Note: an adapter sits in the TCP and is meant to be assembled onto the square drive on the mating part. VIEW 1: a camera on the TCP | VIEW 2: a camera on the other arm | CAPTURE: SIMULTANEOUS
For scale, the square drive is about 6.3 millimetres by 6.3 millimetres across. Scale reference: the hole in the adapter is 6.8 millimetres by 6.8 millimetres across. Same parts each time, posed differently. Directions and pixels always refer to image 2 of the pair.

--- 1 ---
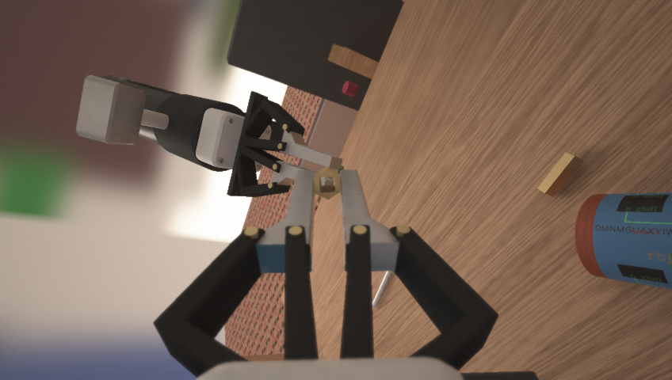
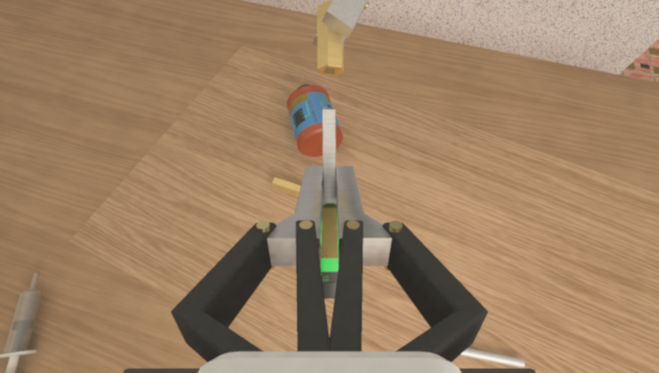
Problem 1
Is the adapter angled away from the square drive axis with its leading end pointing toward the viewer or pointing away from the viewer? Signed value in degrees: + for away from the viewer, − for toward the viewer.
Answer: -5
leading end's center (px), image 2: (330, 71)
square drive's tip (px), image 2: (328, 107)

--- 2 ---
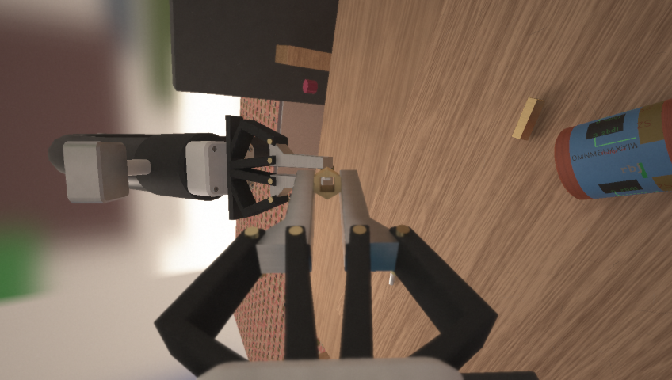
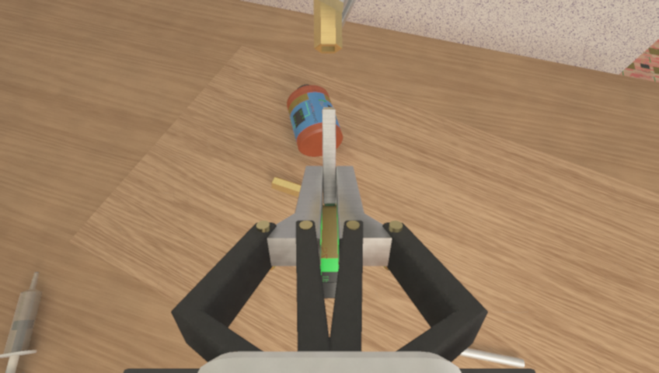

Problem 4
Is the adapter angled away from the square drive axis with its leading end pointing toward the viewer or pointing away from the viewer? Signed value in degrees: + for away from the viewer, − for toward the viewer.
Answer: 0
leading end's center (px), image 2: (328, 49)
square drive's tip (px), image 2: (328, 107)
